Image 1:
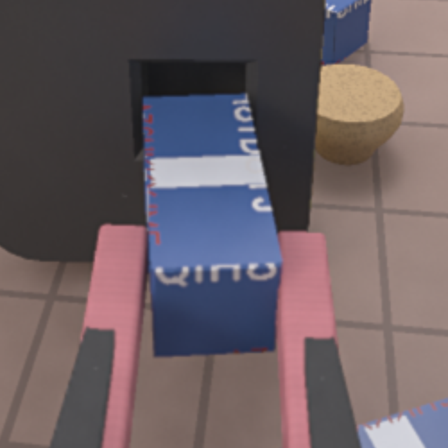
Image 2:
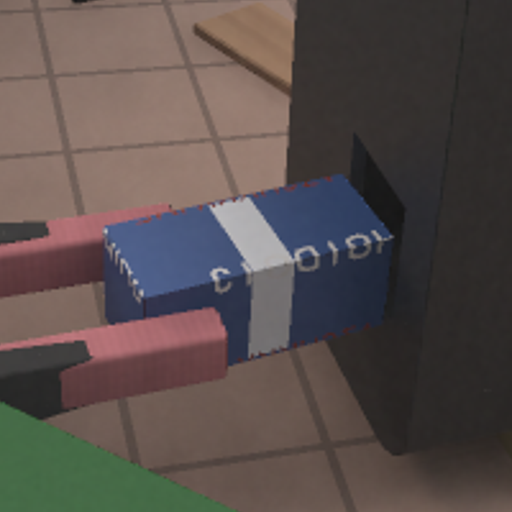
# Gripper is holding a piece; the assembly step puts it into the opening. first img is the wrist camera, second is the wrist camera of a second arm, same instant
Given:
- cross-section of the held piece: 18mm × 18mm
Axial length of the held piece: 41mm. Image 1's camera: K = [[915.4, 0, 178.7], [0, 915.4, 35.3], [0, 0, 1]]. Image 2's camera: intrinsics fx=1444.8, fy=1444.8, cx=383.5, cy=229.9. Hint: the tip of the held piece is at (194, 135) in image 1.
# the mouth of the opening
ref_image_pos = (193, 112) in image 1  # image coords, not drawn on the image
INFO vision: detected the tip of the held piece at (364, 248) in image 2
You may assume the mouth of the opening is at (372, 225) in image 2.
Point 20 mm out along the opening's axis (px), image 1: (189, 186)
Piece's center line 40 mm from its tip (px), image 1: (215, 308)
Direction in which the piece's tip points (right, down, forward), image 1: [-0.06, -0.52, 0.85]
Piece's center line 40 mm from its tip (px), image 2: (129, 306)
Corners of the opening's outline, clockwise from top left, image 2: (357, 146), (399, 211), (388, 305), (348, 238)
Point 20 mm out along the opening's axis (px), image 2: (253, 244)
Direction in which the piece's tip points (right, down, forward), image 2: [0.88, -0.21, 0.42]
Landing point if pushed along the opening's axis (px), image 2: (370, 247)
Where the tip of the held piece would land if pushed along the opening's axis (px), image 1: (194, 132)

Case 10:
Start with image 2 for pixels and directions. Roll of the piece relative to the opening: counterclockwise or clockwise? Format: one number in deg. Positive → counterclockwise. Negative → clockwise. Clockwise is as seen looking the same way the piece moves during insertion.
-1

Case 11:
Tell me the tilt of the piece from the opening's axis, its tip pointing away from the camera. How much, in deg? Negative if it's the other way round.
5

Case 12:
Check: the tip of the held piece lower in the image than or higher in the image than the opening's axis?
Lower

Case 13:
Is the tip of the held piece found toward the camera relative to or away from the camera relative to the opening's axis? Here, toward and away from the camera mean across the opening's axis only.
Away

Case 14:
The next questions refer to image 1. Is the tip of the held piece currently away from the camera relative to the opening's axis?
Yes
